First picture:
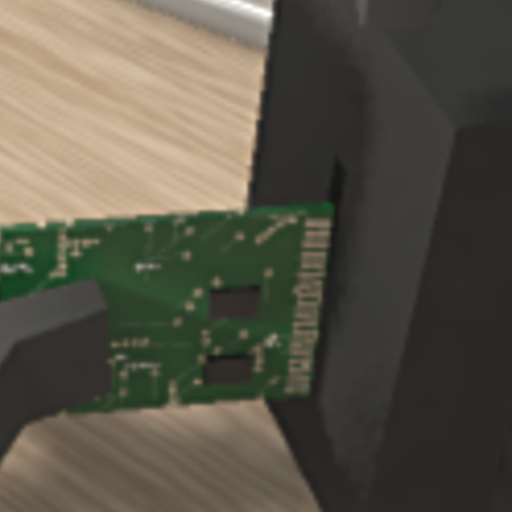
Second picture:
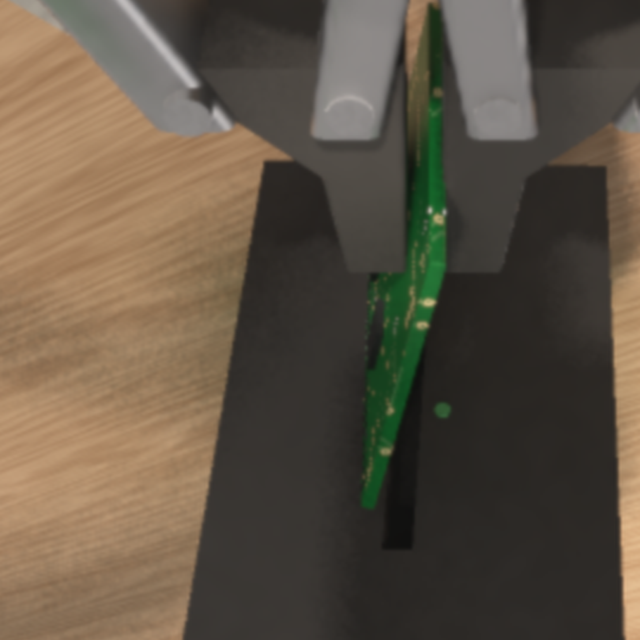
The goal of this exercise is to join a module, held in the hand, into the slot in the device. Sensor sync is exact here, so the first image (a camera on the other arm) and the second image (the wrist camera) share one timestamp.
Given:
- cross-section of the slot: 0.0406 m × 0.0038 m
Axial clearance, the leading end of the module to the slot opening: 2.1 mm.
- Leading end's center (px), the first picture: (320, 303)
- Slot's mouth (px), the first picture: (322, 263)
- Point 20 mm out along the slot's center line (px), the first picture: (199, 290)
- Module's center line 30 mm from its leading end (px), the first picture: (122, 318)
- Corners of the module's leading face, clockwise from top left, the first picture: (332, 202), (334, 210), (309, 395), (307, 387)
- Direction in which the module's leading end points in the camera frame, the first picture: [0.99, -0.05, 0.13]
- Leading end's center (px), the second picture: (370, 380)
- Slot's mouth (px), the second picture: (407, 409)
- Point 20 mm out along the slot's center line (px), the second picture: (400, 319)
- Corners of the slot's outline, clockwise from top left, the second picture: (402, 287), (429, 288), (412, 550), (381, 549)
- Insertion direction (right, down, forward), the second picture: [0.03, 0.61, 0.79]
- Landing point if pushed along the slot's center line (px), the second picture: (371, 389)
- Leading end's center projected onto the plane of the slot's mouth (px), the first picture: (333, 300)
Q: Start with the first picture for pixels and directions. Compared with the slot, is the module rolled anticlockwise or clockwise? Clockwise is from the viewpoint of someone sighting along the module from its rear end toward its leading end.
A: Anticlockwise
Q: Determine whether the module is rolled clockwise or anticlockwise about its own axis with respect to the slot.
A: Anticlockwise
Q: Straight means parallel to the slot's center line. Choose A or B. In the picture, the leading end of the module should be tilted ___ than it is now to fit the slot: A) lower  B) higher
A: B
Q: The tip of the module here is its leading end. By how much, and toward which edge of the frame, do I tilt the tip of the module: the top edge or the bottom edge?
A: 8.2° toward the top edge
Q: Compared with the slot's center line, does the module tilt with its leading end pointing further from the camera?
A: No
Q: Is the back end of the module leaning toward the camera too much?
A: No
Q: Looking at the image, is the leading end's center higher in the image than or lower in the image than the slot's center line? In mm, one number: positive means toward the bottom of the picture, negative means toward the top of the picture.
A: +5.8
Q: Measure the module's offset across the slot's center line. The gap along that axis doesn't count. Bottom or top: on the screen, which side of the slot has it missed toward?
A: bottom
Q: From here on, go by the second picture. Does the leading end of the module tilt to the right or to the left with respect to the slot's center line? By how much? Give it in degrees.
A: Left, 11.7°
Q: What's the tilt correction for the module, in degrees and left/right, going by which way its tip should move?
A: 11.7° right
